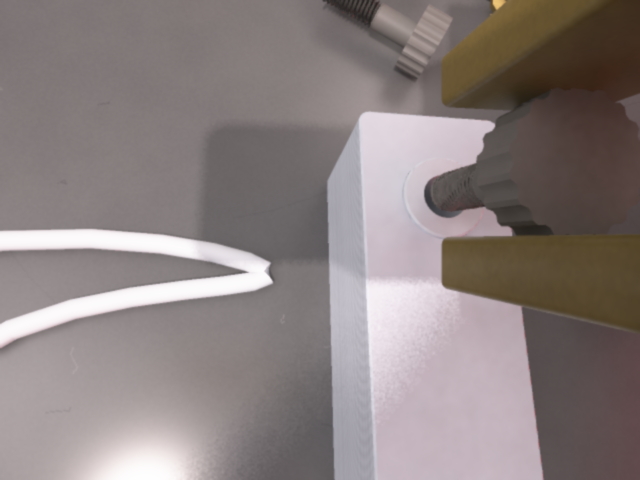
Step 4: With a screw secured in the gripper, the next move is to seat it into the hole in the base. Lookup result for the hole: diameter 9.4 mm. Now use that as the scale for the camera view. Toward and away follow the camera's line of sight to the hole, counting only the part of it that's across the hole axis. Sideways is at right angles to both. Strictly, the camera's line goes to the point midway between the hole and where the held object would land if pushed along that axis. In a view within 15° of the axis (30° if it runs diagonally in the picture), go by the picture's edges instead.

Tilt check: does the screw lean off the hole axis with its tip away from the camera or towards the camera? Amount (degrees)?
Away, 9 deg

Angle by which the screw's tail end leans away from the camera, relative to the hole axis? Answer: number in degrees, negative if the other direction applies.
-9

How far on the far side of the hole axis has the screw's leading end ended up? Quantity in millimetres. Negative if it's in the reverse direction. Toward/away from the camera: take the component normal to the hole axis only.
-0.7

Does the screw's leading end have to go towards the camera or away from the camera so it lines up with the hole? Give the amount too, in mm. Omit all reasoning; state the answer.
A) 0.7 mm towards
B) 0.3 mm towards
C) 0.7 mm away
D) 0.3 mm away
C

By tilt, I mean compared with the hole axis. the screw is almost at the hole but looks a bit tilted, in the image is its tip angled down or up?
its tip is angled up.

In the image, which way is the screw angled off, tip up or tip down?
Tip up
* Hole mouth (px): (445, 196)
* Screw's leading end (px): (448, 192)
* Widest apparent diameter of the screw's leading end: 38 px
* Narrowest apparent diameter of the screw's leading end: 36 px
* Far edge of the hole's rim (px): (460, 183)
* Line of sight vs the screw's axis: 26 deg
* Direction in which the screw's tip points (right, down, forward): [-0.18, 0.00, 0.98]
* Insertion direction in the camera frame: [-0.17, 0.26, 0.95]
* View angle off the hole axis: 32 deg
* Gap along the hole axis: 2.9 mm
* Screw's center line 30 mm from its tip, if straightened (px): (541, 116)
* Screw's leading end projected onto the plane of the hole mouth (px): (442, 197)
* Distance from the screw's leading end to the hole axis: 0.8 mm
